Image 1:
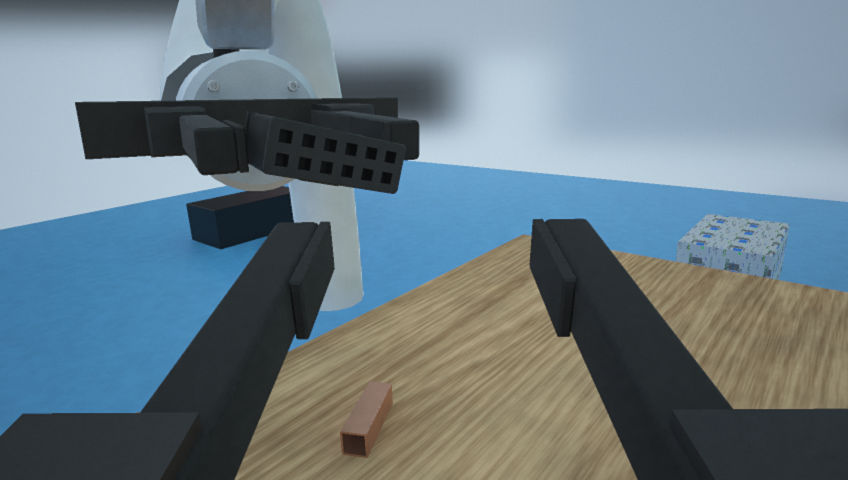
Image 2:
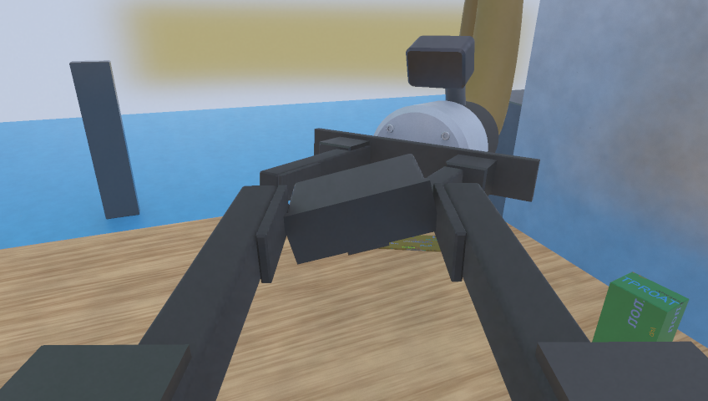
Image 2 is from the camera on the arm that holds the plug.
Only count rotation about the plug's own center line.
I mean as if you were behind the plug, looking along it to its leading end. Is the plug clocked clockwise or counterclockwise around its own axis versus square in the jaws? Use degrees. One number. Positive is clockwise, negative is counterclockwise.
-13.9

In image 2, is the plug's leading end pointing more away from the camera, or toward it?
Away

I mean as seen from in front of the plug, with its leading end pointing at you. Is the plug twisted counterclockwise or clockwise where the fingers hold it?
Clockwise

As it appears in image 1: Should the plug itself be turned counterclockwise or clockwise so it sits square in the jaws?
Counterclockwise

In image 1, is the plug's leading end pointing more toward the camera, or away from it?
Toward
